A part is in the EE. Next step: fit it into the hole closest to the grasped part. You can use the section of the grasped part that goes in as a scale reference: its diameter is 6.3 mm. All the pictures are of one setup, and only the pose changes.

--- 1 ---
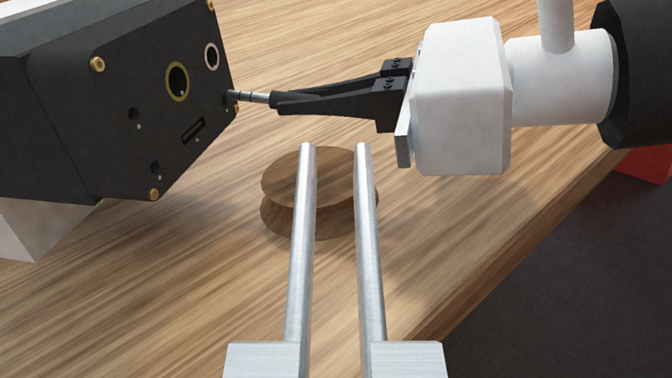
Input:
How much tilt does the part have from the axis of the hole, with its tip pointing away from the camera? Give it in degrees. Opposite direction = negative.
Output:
-2
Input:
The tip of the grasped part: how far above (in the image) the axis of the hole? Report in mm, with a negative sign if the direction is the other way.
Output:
+4
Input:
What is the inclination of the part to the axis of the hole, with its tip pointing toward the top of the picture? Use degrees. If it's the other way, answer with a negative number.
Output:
+5
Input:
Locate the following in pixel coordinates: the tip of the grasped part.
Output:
(227, 94)

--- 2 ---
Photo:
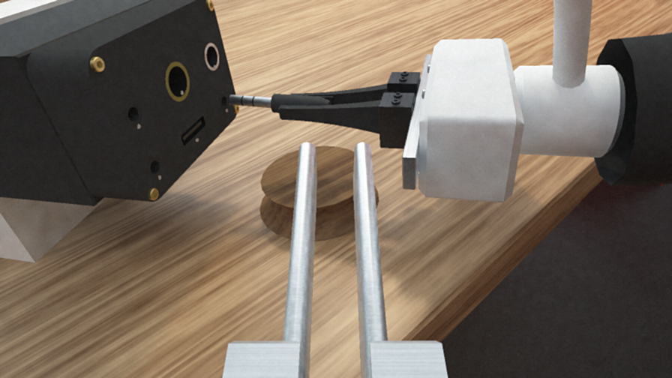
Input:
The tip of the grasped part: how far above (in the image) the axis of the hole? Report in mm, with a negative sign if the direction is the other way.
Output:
+1
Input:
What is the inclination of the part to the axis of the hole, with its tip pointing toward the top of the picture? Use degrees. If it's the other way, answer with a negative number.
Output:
+3
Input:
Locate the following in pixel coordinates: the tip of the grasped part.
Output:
(230, 99)

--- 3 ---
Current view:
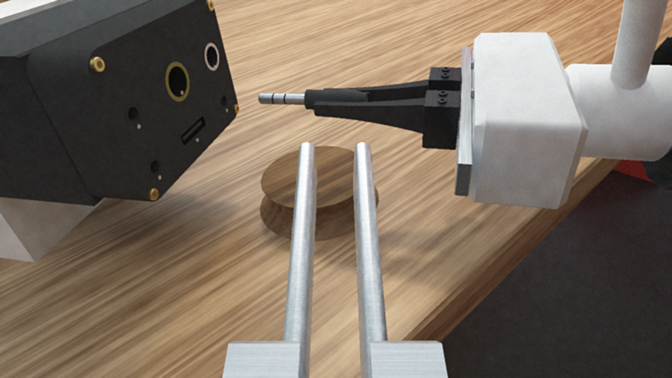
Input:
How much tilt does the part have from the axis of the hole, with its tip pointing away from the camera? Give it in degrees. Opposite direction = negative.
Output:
0
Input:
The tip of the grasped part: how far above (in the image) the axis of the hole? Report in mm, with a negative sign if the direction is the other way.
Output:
+2
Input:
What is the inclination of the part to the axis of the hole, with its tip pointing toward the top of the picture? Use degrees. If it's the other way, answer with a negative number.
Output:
0
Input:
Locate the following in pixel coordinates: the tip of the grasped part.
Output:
(259, 98)

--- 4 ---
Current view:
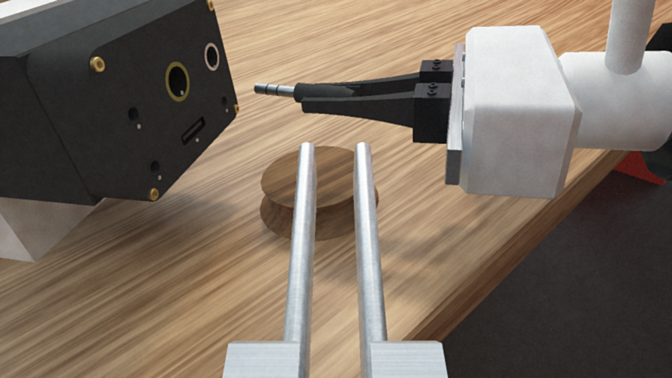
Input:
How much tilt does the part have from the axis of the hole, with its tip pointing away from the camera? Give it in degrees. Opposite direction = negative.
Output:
+11
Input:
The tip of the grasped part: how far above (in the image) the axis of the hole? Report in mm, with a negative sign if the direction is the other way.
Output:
+8
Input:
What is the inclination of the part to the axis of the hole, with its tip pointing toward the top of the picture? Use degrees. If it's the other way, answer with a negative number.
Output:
+5
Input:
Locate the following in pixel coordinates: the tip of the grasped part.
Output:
(255, 88)

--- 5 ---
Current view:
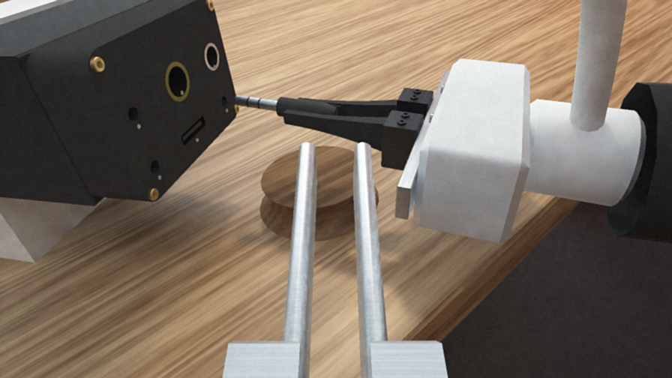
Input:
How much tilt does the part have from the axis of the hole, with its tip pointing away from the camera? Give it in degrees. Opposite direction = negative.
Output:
+4
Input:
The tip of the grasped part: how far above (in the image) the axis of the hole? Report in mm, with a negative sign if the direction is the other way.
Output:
+1
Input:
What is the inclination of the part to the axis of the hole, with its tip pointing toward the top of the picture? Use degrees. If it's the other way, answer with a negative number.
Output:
+6
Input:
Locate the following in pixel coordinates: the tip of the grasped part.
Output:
(236, 100)

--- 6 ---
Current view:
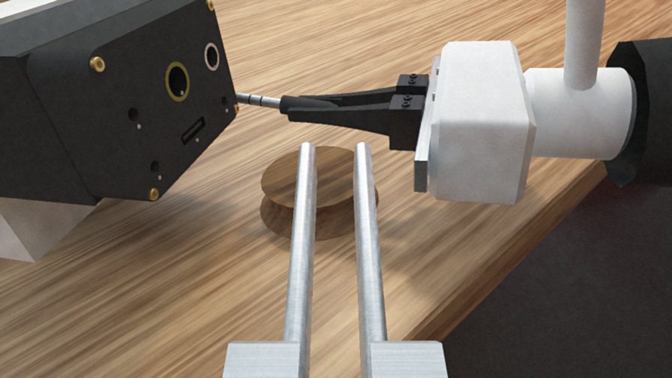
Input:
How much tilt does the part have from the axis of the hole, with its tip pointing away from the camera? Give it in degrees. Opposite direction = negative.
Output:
-3
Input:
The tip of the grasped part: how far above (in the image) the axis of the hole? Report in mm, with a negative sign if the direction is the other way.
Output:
+3
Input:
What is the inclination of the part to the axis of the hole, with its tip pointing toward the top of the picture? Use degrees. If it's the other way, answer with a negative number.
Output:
+7
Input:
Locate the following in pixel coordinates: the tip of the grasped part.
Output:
(237, 97)

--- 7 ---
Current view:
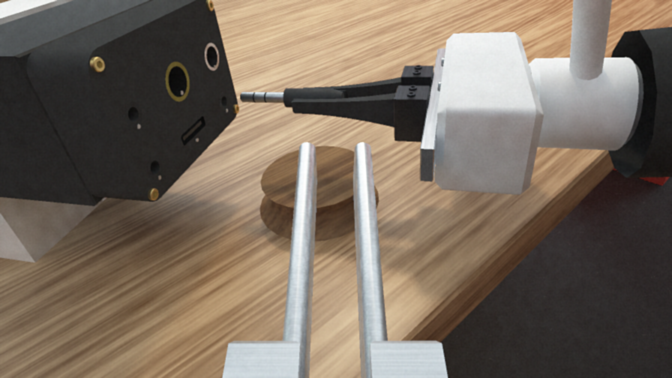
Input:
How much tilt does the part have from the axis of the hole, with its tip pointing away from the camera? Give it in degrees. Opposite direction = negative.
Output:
0
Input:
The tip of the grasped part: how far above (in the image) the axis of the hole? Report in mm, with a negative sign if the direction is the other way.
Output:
+3
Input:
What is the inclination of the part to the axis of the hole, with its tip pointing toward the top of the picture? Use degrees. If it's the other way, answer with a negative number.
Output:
0
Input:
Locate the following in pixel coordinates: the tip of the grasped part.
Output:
(241, 97)

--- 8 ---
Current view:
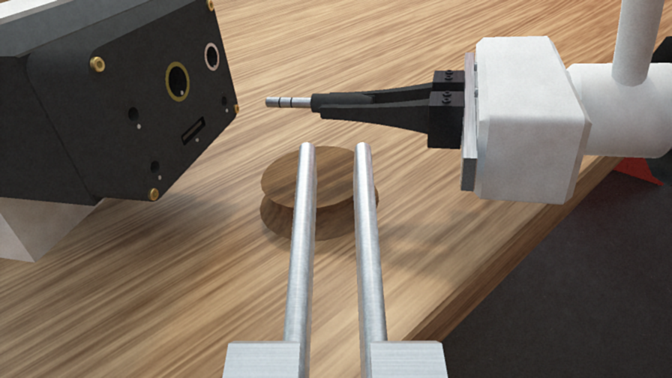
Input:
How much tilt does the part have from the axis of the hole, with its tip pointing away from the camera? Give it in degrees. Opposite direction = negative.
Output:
0
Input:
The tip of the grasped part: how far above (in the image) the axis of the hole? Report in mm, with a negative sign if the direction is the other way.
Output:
0
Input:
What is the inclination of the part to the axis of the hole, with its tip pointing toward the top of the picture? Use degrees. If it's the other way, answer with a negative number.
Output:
0
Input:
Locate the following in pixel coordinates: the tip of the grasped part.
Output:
(266, 102)
